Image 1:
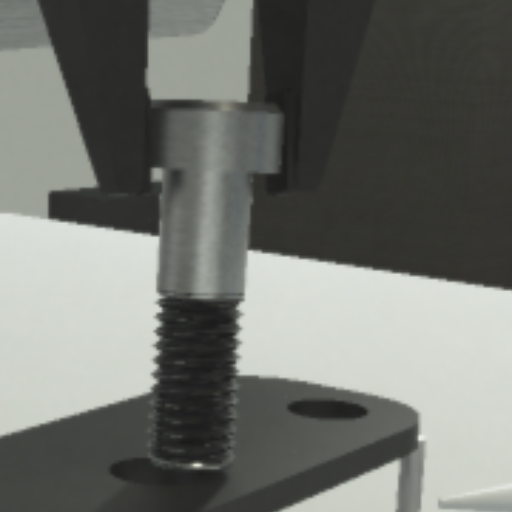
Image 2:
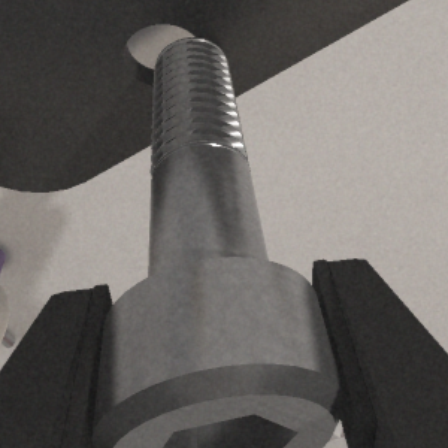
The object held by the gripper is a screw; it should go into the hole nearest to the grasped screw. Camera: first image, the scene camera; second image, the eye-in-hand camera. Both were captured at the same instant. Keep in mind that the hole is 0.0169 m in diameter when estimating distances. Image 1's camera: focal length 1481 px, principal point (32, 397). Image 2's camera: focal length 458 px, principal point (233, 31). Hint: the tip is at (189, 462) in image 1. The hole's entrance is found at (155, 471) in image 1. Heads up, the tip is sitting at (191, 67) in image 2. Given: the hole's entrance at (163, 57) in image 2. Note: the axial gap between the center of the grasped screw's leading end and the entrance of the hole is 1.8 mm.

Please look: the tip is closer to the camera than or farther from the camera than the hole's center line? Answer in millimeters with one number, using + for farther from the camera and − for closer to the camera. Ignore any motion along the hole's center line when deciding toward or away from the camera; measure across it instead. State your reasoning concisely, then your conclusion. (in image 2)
Image 2: tip at (191, 67), hole at (163, 57)
Image 1: tip at (189, 462), hole at (155, 471)
Let g be the gap along the axis, d the offset away from image 2's camera, and s the offset to the right in image 2
s ≈ 5.9 mm
In image 2 it looks 1.7 mm out along the axis: 0.61 g + 0.79 d - 0.04 s = 1.7
In image 1 it looks 1.8 mm out along the axis: 0.96 g - 0.29 d + 0.07 s = 1.8
Solving: g = 1.8 mm, d = 1.1 mm
=> 1.1
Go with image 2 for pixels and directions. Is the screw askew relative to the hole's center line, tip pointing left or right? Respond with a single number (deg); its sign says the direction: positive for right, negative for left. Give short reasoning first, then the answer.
Tip at (191, 67)
50 mm back along its center line: (212, 306)
If it were straight, that would be at (195, 321)
The difference has a component of 15.8 px right
At about 8.24 px/mm, that's 15.8 / 8.24 = 1.9 mm
Its back end leans asin(1.9 / 50) = 2° that way, so its tip points left
=> -2
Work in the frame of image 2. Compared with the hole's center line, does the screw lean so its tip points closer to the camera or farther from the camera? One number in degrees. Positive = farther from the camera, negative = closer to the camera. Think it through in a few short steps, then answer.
If it were straight, the screw would be seen about 39° from end-on
It's seen about 35° from end-on
Its back end leans 39 - 35 = 4° closer to the camera, so its tip points farther from the camera
=> 4
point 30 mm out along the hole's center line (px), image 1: (161, 306)
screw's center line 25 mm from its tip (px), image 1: (198, 323)
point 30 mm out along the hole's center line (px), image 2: (156, 172)
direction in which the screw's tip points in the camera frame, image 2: [-0.13, -0.51, 0.85]
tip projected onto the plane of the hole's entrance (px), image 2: (191, 61)
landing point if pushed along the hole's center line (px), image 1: (189, 471)
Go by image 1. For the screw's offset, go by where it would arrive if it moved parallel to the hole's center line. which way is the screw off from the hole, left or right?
right
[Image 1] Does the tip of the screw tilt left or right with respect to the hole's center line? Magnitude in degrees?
1° left
